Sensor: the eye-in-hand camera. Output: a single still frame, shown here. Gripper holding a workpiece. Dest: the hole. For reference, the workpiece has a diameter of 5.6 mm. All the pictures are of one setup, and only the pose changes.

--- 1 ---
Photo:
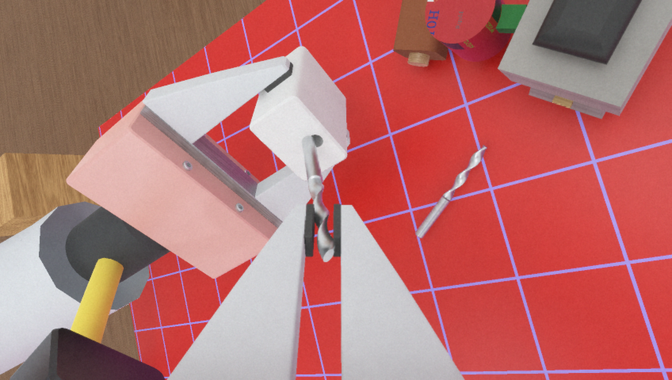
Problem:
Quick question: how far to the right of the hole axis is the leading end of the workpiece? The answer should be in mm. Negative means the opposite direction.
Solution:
-3.1
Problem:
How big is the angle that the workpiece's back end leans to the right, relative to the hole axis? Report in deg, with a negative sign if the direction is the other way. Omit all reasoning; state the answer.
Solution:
8.2
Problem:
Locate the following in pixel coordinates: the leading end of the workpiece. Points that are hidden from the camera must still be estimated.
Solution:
x=308, y=141
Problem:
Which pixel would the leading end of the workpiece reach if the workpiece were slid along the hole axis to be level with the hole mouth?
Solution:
x=308, y=140
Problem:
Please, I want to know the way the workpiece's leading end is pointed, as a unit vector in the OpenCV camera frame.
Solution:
[-0.14, -0.61, 0.78]

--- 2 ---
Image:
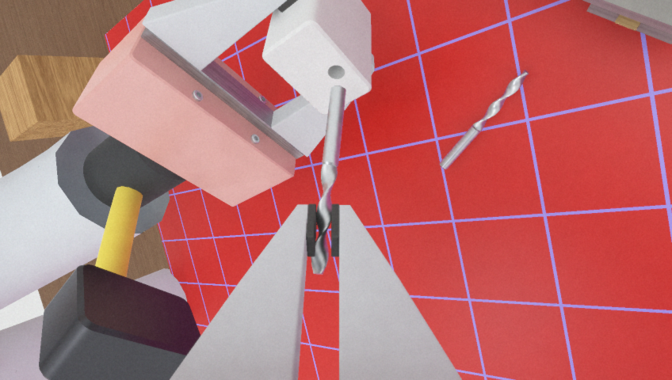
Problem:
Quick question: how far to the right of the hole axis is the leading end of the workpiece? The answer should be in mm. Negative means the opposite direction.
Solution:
1.2
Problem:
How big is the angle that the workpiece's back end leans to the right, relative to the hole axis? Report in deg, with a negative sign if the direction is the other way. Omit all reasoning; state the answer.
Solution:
-2.3
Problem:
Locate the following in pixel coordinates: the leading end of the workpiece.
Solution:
x=338, y=88
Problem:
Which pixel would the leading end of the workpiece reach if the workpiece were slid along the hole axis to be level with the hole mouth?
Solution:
x=339, y=70
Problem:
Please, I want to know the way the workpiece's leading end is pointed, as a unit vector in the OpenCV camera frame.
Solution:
[0.10, -0.96, 0.26]

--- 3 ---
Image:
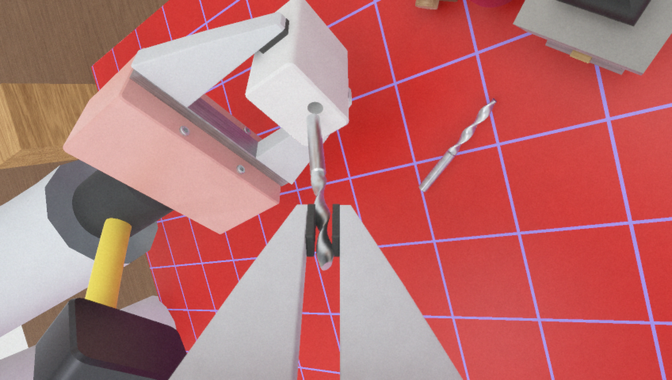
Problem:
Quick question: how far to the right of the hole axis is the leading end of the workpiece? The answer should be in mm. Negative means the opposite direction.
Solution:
-0.6
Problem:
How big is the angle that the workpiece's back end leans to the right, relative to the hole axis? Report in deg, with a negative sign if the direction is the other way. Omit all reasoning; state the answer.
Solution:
5.9
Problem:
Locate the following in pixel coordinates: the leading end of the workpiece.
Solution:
x=313, y=118
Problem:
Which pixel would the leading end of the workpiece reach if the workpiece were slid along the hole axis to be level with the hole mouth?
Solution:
x=313, y=111
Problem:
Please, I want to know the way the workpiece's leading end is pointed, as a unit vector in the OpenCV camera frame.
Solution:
[-0.10, -0.79, 0.61]

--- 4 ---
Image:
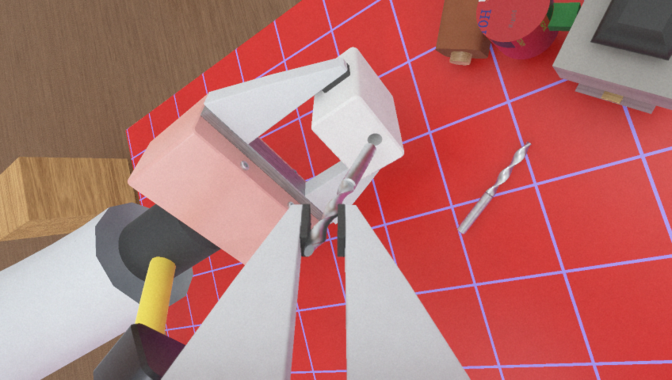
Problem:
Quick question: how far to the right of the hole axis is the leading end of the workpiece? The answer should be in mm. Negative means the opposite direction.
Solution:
-2.4
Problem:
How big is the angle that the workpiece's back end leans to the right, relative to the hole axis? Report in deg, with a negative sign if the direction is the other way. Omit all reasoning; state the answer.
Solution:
-18.3
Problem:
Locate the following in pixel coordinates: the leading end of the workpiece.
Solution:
x=370, y=148
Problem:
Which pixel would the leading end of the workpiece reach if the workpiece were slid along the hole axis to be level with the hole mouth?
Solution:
x=369, y=139
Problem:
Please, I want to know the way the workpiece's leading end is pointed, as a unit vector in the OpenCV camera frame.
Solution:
[0.34, -0.54, 0.77]

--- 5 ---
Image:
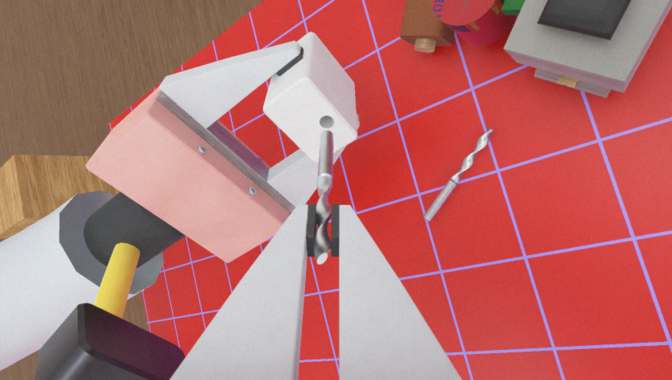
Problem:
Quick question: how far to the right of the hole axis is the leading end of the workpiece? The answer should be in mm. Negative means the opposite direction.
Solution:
0.3
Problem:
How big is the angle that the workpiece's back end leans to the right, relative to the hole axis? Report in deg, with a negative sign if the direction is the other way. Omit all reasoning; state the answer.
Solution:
0.1
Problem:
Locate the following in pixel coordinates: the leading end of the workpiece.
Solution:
x=326, y=135
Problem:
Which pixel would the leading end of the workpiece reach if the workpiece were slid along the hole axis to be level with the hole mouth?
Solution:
x=327, y=122
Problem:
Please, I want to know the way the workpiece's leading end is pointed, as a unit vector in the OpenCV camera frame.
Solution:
[0.00, -0.66, 0.76]

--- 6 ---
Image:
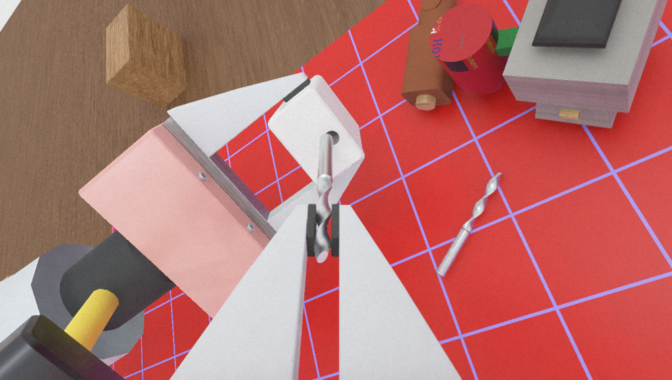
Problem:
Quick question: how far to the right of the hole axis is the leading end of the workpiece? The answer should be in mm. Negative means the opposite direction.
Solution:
-2.3
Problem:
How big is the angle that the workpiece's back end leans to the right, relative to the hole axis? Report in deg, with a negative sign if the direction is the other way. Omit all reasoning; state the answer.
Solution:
2.8
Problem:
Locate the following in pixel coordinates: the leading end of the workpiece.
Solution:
x=326, y=138
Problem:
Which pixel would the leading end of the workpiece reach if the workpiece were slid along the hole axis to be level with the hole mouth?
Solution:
x=326, y=136
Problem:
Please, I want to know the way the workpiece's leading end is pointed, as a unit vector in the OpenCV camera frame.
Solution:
[0.00, -0.63, 0.78]

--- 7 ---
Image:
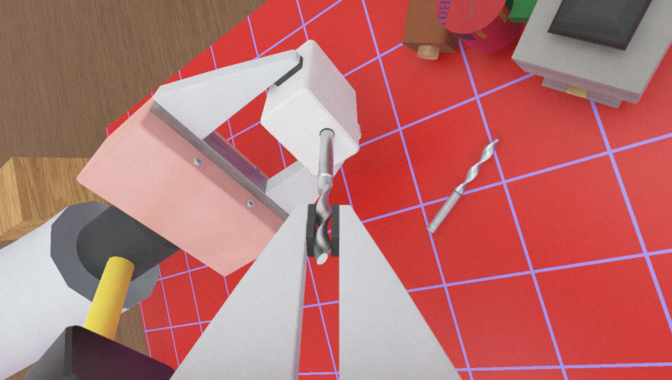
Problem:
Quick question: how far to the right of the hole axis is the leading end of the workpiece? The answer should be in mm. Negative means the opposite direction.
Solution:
0.0
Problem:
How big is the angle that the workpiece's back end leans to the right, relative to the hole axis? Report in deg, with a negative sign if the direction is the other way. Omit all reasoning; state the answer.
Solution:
0.0
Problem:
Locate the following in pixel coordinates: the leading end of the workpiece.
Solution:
x=327, y=134
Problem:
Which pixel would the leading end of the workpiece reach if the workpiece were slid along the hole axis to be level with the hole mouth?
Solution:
x=327, y=134
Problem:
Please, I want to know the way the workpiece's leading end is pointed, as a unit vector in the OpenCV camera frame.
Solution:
[0.01, -0.66, 0.75]
